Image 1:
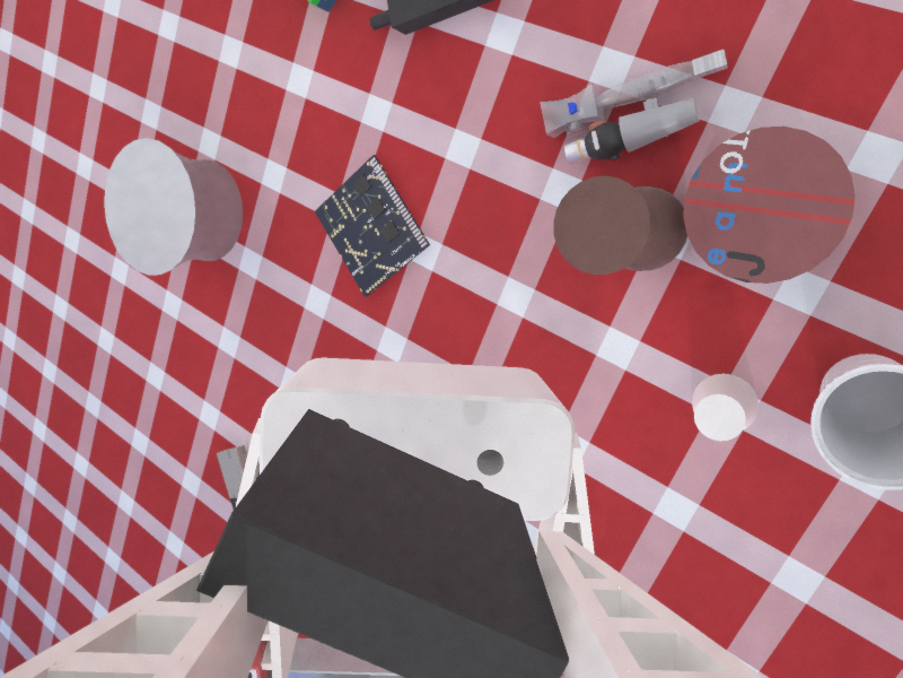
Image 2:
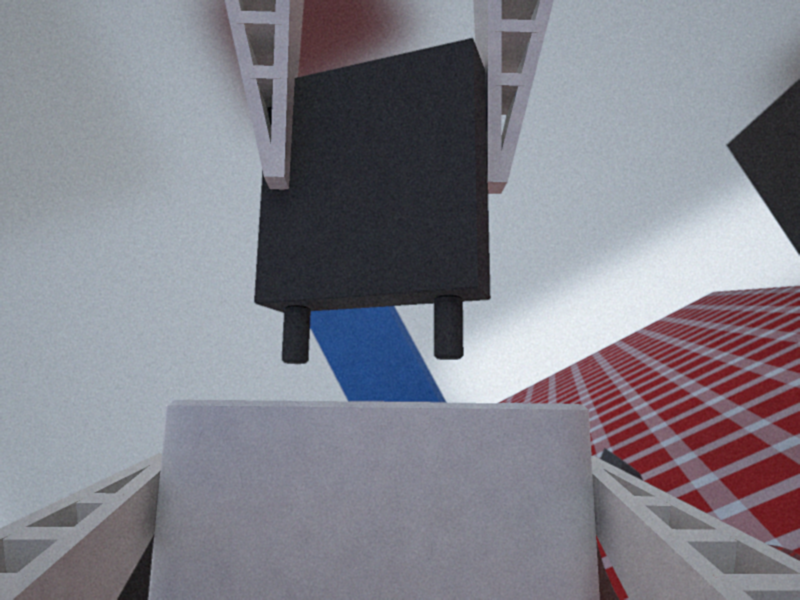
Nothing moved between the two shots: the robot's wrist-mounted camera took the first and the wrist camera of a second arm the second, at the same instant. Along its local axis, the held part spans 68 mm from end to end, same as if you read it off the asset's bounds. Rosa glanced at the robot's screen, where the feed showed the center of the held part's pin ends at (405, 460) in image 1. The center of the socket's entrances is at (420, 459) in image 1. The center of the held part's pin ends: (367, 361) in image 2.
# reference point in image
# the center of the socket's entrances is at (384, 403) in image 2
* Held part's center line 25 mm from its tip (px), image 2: (370, 248)

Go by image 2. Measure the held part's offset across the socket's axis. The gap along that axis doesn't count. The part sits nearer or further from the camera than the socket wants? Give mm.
Further, 3 mm.

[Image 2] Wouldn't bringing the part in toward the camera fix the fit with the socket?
Yes
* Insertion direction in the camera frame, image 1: [-0.03, -0.15, 0.99]
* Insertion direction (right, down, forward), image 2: [-0.01, 0.98, -0.20]
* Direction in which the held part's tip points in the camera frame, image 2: [-0.01, 0.98, -0.20]

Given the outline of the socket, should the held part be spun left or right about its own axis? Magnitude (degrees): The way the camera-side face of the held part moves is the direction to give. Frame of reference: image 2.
22.5 degrees right

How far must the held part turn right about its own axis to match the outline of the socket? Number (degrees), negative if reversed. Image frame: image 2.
22.5
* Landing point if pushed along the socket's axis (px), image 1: (407, 449)
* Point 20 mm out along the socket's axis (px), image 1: (419, 489)
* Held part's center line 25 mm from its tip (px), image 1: (401, 502)
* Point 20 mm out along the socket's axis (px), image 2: (385, 308)

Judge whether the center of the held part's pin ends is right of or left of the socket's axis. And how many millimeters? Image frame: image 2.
4 mm left

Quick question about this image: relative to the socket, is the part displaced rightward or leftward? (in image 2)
It's displaced leftward.
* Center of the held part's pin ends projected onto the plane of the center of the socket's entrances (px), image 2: (367, 403)

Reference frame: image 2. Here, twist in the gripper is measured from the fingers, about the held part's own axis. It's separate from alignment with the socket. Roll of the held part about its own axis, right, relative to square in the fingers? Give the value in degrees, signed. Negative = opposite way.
-22.5

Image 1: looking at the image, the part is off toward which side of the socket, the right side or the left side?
the left side
